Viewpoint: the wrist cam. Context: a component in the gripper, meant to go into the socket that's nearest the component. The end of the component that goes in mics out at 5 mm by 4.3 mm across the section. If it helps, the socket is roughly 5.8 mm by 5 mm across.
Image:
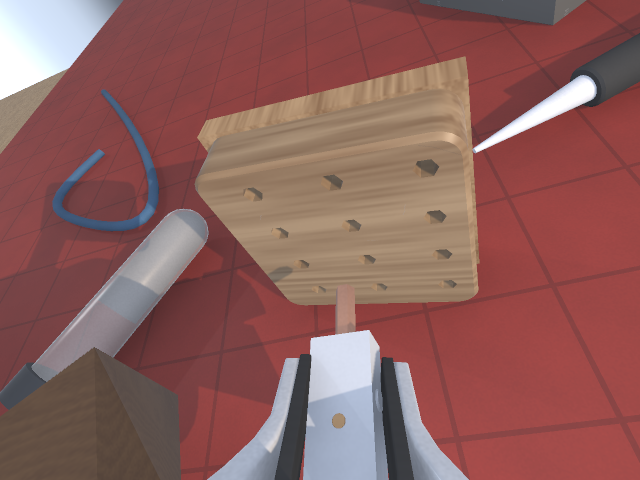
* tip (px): (345, 289)
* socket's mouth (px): (351, 225)
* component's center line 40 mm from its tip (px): (346, 468)
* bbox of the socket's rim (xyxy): [341, 219, 361, 231]
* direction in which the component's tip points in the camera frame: [0.04, -0.77, 0.64]
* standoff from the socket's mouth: 18.1 mm
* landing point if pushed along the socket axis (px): (352, 232)
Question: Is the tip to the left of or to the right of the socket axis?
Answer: right
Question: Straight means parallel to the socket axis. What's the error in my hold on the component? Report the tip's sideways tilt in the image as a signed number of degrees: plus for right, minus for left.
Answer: -7°
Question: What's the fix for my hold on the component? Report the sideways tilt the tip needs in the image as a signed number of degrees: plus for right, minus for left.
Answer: 7°
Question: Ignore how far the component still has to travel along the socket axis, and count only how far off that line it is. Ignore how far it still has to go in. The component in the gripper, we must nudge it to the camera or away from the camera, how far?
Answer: To the camera, 3.1 mm.
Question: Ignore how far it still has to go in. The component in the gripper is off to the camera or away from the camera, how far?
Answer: Away from the camera, 3.1 mm.
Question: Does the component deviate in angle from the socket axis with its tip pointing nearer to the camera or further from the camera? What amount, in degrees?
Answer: further, 4°
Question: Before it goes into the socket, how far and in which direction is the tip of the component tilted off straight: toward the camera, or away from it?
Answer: 4° away from the camera
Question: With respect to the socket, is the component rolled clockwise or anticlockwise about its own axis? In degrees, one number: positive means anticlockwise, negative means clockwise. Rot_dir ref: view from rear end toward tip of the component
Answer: 1
